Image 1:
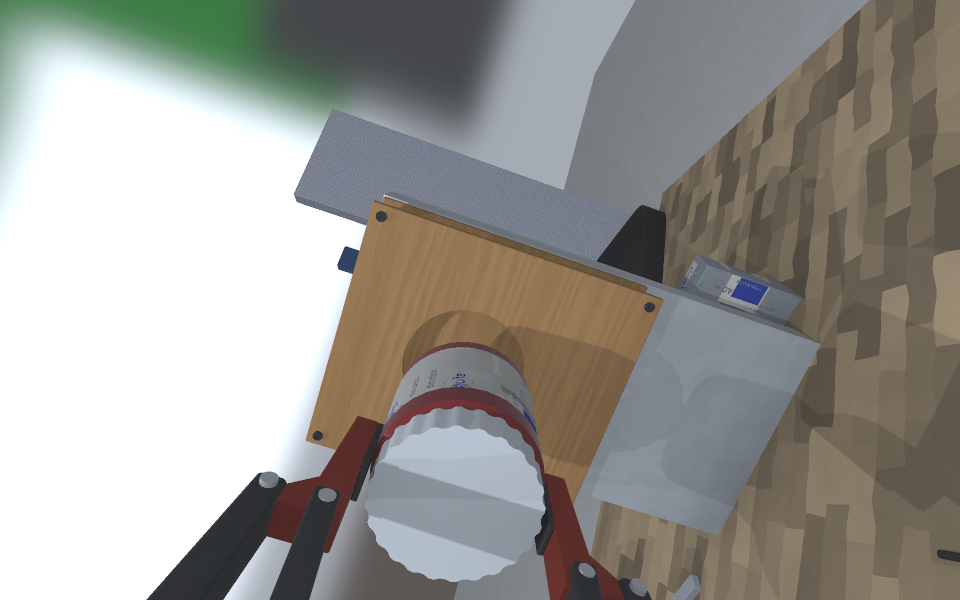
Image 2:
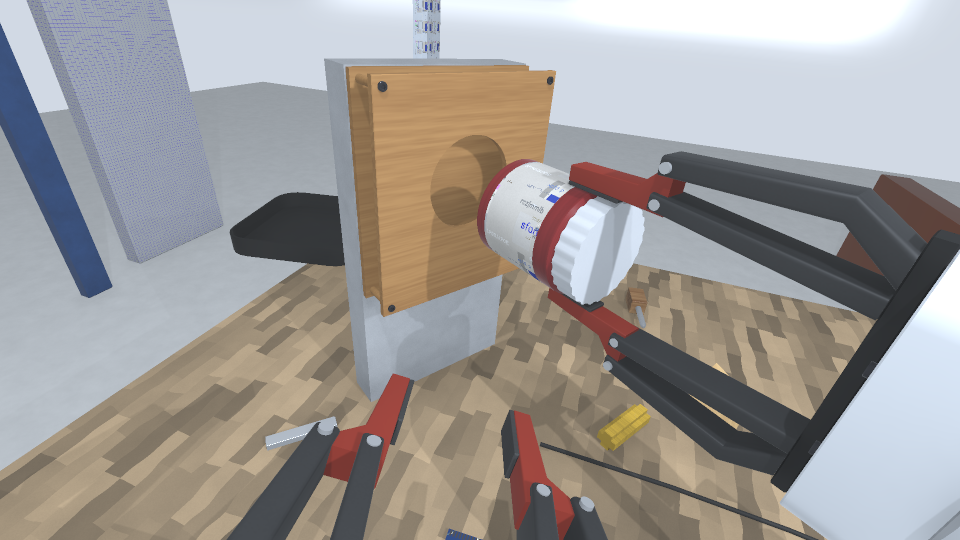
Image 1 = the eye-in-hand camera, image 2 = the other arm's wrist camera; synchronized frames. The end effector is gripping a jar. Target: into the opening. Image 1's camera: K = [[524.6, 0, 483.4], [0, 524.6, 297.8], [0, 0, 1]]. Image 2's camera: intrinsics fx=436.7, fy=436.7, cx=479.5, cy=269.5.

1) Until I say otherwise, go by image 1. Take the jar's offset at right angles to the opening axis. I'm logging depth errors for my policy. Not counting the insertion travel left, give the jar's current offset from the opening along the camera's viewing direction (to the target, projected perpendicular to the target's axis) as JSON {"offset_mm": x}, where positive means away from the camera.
{"offset_mm": -1.0}
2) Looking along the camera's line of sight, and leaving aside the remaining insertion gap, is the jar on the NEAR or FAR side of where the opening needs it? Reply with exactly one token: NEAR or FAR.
NEAR
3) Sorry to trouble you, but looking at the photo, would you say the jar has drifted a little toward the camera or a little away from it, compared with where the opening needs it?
toward
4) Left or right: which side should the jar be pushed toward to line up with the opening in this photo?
left
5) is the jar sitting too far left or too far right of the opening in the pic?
too far right
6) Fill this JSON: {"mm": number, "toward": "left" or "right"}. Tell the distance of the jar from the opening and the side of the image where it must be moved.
{"mm": 1.6, "toward": "left"}
